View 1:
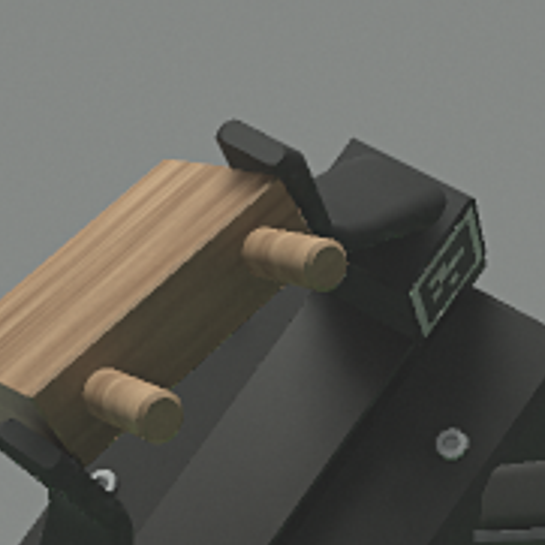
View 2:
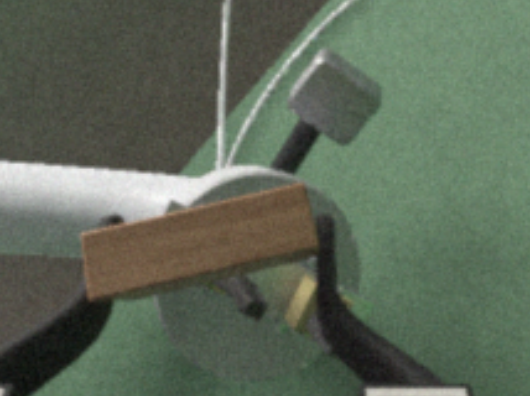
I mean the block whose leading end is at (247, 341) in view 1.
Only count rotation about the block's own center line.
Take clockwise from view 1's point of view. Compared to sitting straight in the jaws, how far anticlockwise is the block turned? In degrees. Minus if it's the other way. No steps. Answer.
-13

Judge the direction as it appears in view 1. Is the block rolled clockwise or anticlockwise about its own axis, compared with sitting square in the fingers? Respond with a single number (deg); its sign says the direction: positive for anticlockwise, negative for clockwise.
-13

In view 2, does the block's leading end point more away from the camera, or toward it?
Away
